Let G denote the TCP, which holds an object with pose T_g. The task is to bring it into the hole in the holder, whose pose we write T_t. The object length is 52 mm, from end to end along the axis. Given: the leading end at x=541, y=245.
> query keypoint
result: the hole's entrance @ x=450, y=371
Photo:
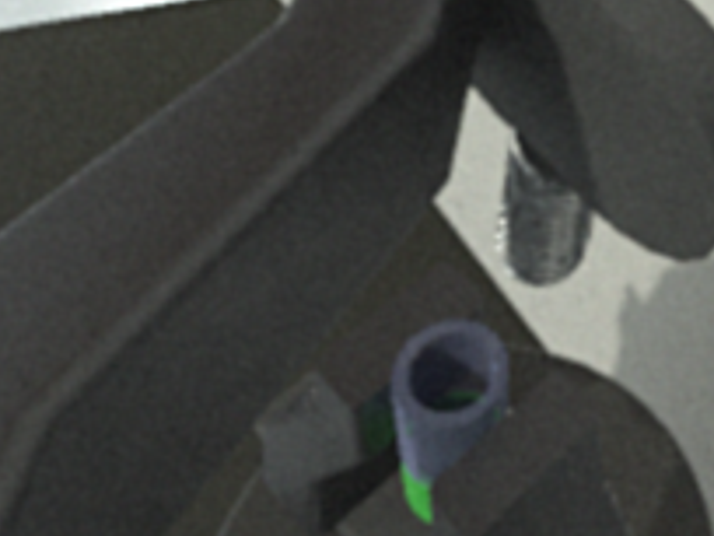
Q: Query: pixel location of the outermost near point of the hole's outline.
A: x=450, y=413
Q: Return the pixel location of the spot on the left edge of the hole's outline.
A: x=406, y=377
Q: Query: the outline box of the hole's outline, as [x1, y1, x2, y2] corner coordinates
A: [406, 332, 494, 413]
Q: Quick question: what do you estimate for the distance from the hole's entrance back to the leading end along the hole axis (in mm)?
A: 29.1 mm
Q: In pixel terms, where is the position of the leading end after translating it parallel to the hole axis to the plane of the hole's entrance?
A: x=537, y=376
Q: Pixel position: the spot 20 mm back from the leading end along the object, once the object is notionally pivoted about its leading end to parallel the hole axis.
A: x=545, y=130
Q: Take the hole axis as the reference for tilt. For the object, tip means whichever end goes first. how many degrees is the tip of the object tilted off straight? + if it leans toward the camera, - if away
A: -8.6°
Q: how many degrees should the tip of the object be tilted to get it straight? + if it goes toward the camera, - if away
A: +8.6°
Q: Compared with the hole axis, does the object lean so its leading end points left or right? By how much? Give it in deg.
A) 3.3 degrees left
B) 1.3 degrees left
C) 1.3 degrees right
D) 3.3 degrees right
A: A
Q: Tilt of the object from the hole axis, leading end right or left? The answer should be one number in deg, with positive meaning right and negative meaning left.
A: -3.3
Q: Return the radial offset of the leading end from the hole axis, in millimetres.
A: 10.7 mm
